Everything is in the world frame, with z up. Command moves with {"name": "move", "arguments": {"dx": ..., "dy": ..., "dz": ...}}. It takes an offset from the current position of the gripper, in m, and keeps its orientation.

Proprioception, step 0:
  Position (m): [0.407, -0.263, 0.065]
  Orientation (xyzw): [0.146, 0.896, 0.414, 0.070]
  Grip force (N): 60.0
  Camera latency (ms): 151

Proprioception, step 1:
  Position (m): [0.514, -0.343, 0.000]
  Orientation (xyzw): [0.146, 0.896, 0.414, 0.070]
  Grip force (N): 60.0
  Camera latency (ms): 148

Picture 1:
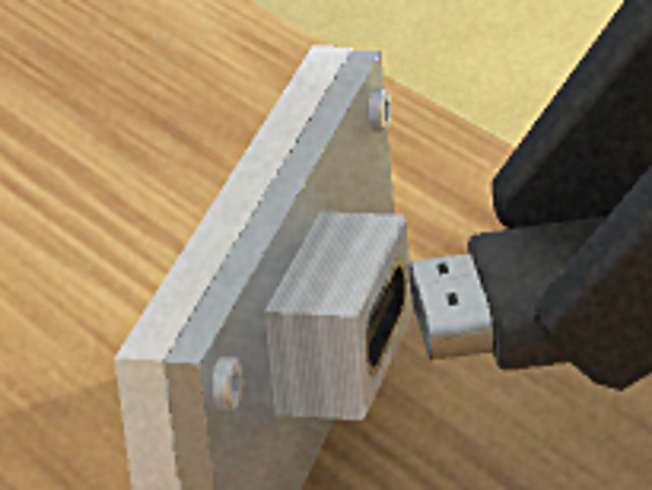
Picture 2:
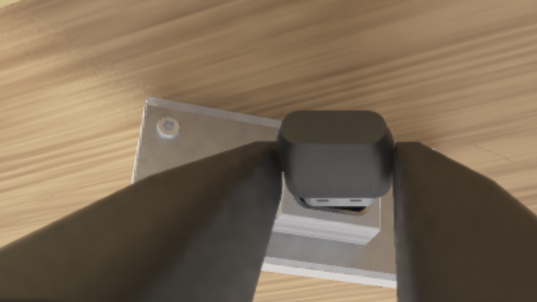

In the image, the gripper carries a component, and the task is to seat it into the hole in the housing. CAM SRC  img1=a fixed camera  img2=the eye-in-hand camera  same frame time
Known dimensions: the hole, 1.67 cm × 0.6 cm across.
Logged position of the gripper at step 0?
[0.407, -0.263, 0.065]
